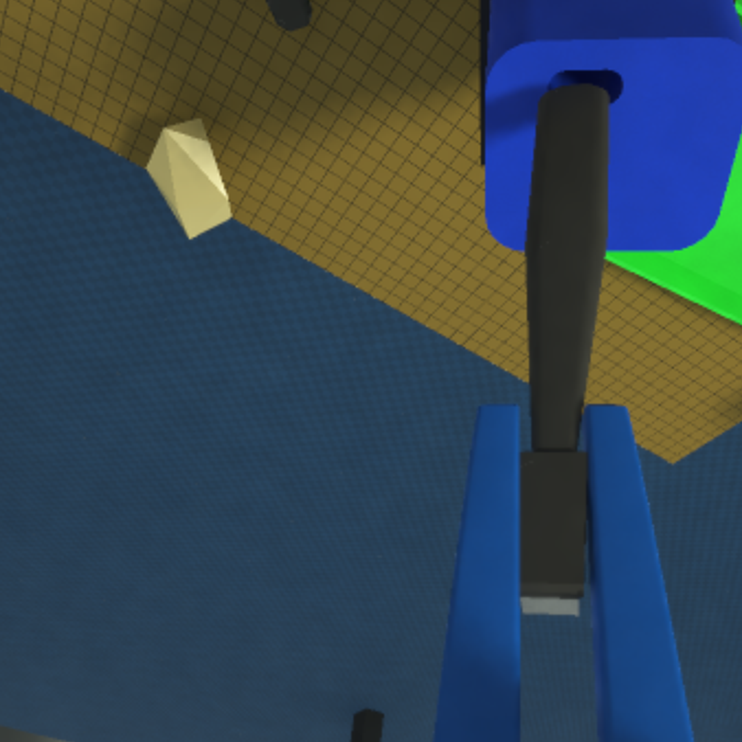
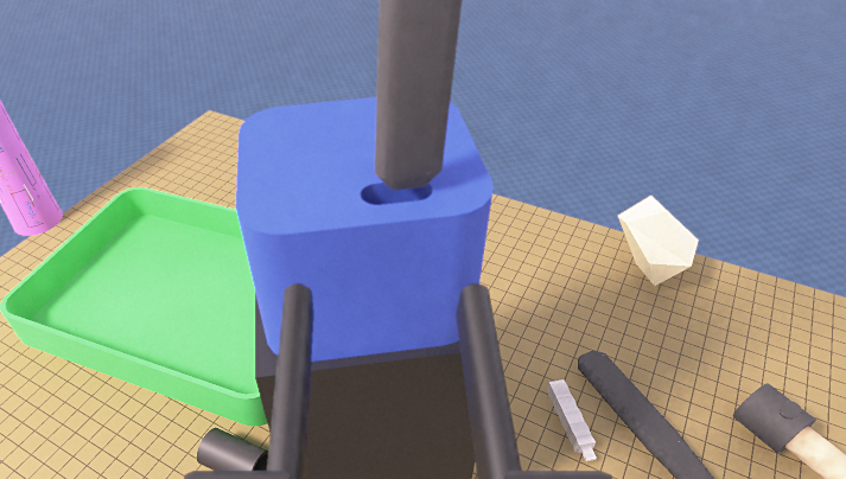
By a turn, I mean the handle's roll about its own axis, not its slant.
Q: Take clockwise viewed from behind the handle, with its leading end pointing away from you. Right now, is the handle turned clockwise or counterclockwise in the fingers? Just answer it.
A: Counterclockwise
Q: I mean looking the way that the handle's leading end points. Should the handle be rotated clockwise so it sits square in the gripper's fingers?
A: Yes
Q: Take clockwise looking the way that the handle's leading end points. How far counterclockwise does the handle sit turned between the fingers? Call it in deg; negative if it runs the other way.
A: 7
